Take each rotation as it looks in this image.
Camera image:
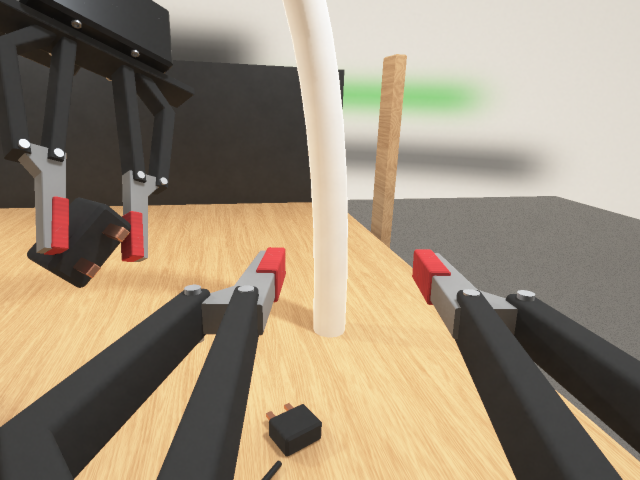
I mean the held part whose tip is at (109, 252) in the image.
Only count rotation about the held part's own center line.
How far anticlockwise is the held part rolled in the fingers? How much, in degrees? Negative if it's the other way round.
-28
